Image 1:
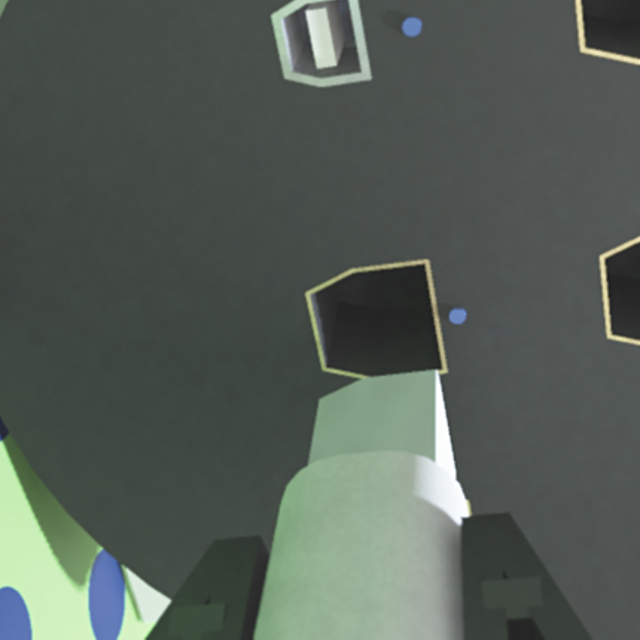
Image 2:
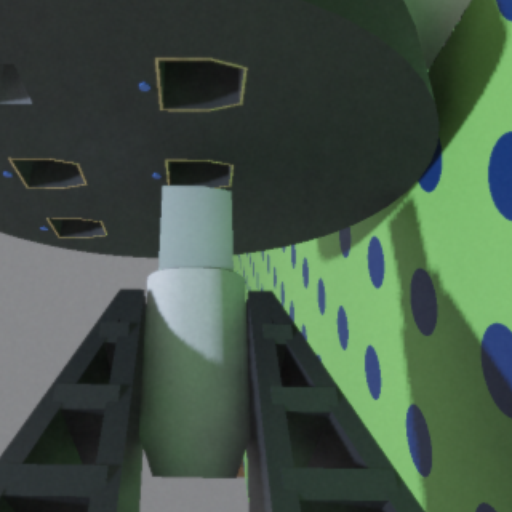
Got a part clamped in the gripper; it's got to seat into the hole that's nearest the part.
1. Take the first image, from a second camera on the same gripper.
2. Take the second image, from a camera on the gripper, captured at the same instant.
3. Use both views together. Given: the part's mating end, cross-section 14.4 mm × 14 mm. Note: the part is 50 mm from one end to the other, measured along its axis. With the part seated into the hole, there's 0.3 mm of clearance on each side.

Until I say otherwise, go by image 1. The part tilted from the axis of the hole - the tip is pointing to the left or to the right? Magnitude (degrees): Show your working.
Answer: Tip at (386, 426)
30 mm back along its center line: (371, 624)
If it were straight, that would be at (369, 618)
The difference has a component of 2.8 px to the right
At about 10.96 px/mm, that's 2.8 / 10.96 = 0.3 mm
Its tail end leans asin(0.3 / 30) = 1° that way, so its tip points to the left
=> left, 1°

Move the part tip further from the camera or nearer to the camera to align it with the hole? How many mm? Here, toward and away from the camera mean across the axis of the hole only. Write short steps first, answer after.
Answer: Image 1: tip at (386, 426), hole at (375, 324)
Image 2: tip at (197, 200), hole at (199, 175)
Let g be the gap along the axis, d the offset away from image 1's camera, and s the offset to the right in image 1
s ≈ 2.6 mm
In image 1 it looks 11.6 mm out along the axis: 0.5 g + 0.87 d - 0.02 s = 11.6
In image 2 it looks 5.4 mm out along the axis: 0.9 g - 0.43 d - 0.11 s = 5.4
Solving: g = 10.0 mm, d = 7.7 mm
=> nearer, 7.7 mm

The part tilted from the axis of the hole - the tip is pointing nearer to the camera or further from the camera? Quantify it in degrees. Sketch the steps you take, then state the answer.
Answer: Tip at (386, 426)
30 mm back along its center line: (371, 624)
If it were straight, that would be at (369, 618)
The difference has a component of 6.4 px further from the camera
At about 8.27 px/mm, that's 6.4 / 8.27 = 0.8 mm
Its tail end leans asin(0.8 / 30) = 2° that way, so its tip points nearer to the camera
=> nearer, 2°
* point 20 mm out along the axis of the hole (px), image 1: (364, 418)
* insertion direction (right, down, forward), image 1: [0.07, -0.42, 0.91]
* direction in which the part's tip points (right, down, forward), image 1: [0.06, -0.44, 0.89]
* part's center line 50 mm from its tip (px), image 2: (194, 476)
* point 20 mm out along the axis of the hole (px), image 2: (199, 258)
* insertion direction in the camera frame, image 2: [0.01, -0.87, 0.50]
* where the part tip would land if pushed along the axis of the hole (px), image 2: (197, 159)
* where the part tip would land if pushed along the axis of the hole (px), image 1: (390, 380)
